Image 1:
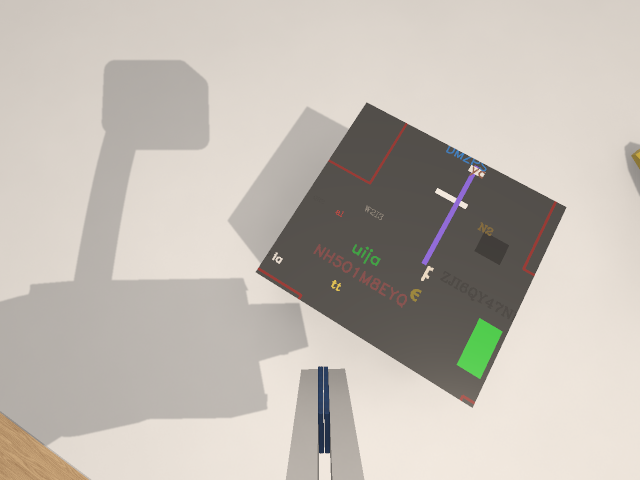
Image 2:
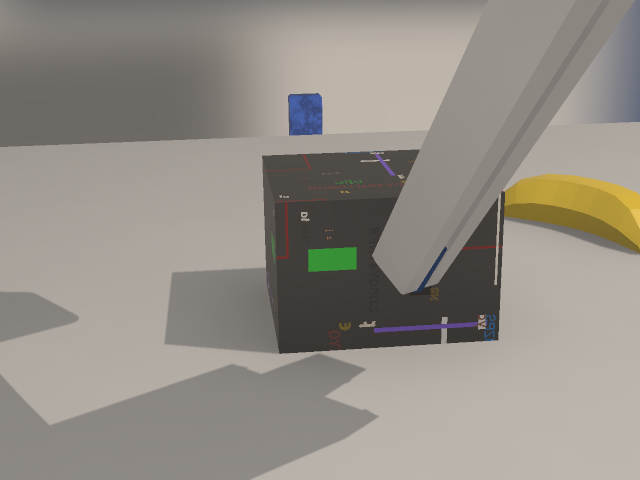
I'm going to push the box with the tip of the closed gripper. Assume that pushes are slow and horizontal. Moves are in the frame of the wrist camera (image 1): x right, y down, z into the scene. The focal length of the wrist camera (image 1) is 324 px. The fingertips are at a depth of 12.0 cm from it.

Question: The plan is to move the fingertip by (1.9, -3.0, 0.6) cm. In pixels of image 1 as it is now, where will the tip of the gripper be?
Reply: (372, 300)

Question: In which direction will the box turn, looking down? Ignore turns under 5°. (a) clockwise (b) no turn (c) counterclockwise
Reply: b

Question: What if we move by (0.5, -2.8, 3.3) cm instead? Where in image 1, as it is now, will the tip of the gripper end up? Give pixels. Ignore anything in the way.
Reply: (334, 294)

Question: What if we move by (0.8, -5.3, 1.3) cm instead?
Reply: (342, 241)

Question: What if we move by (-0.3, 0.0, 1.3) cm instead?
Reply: (315, 369)

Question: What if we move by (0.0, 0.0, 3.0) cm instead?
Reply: (322, 355)

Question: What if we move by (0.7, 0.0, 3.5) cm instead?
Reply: (336, 351)

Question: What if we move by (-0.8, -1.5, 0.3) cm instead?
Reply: (302, 341)

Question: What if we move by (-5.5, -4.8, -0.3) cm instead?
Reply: (170, 256)

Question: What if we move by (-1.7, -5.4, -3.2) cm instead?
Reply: (262, 237)
